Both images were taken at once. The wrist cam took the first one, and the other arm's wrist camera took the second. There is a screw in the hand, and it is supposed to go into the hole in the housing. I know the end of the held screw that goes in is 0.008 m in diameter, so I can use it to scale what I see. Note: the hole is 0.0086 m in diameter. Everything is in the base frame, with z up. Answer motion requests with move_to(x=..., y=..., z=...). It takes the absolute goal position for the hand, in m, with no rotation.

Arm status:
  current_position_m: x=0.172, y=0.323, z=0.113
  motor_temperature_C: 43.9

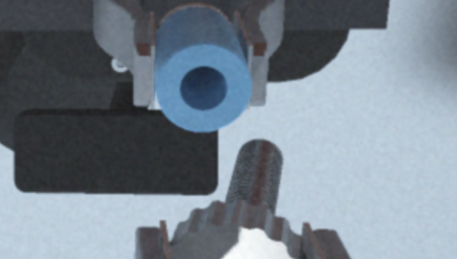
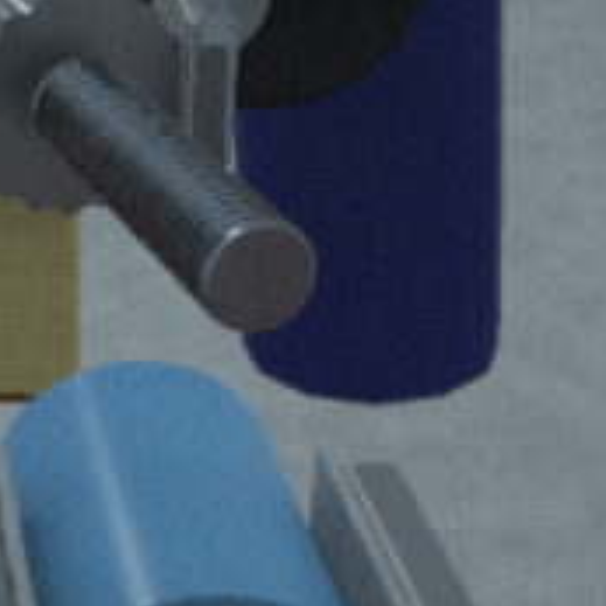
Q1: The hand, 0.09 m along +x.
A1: move_to(x=0.262, y=0.323, z=0.113)
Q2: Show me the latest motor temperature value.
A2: 43.9 C
